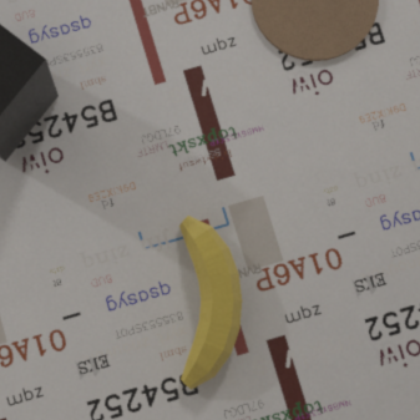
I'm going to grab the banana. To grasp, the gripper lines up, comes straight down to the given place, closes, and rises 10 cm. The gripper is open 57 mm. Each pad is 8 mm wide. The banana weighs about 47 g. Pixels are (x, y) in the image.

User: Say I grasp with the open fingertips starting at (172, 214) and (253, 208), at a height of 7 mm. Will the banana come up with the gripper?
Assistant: No.
